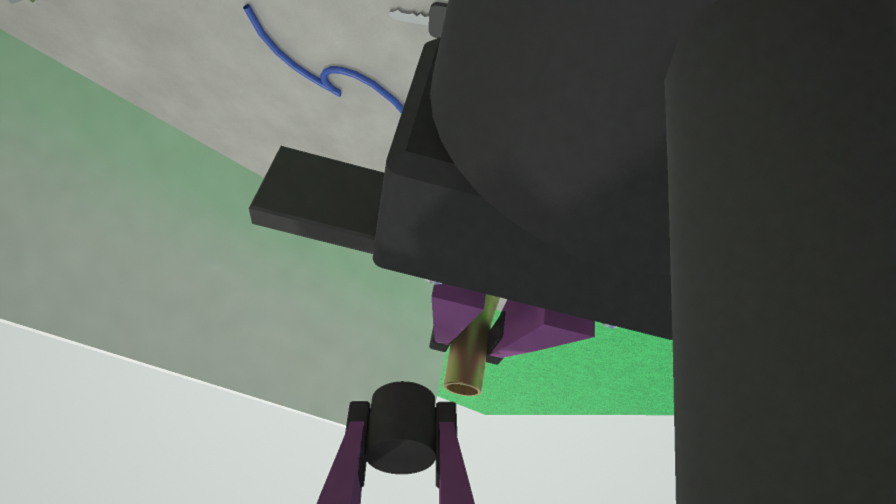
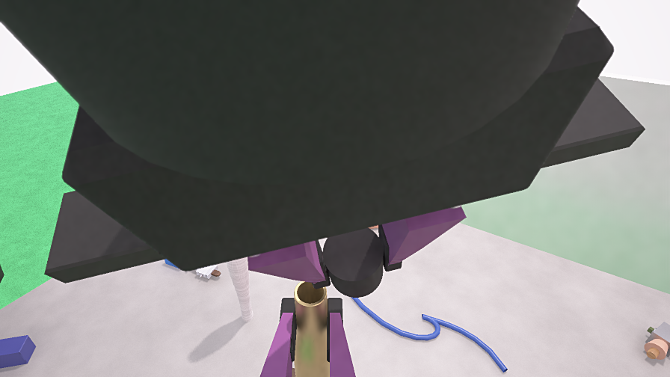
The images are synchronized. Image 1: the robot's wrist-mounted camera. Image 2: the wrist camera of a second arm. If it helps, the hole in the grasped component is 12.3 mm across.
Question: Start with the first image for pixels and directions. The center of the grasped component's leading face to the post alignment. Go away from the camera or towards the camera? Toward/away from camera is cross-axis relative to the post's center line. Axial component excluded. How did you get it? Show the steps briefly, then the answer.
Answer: The first image: leading end at [403, 399], post at [462, 389]
The second image: leading end at [356, 270], post at [310, 291]
Let g be the gap along the axis, d the offset away from the first image's camera, and s the offset to the right in the first image
s ≈ -14.7 mm
In the first image it looks 5.1 mm out along the axis: 0.95 g + 0.3 d + 0.02 s = 5.1
In the second image it looks 5.3 mm out along the axis: 0.58 g + 0.81 d - 0.03 s = 5.3
Solving: g = 4.9 mm, d = 2.5 mm
=> Towards
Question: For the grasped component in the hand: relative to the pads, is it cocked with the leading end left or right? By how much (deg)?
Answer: 0°
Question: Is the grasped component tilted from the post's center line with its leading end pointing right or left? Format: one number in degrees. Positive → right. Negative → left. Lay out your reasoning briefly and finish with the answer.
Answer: Leading end at [403, 399]
10 mm back along its center line: [401, 434]
If it were straight, that would be at [395, 438]
The difference has a component of 6.2 px right
At about 3.98 px/mm, that's 6.2 / 3.98 = 1.6 mm
Its back end leans asin(1.6 / 10) = 9° that way, so its leading end points left
=> -9
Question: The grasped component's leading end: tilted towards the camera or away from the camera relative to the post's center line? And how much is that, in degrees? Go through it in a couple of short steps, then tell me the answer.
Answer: If it were straight, the grasped component would be seen about 75° from end-on
It's seen about 57° from end-on
Its back end leans 75 - 57 = 18° towards the camera, so its leading end points away from the camera
=> Away, 18°
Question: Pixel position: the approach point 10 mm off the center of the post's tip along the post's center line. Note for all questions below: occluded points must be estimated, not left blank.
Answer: [456, 428]
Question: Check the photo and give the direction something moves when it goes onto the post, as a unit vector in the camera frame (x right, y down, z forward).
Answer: [0.17, -0.82, 0.55]
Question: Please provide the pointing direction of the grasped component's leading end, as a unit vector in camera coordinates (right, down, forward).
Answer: [-0.01, -0.63, 0.78]
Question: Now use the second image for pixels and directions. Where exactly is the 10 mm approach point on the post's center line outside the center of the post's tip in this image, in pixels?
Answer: [309, 271]
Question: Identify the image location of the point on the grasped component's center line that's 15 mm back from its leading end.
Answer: [352, 252]
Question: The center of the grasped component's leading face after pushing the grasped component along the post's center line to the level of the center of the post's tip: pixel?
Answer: [355, 280]
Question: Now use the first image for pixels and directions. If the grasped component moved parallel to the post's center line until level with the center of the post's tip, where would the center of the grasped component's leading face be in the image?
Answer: [407, 382]
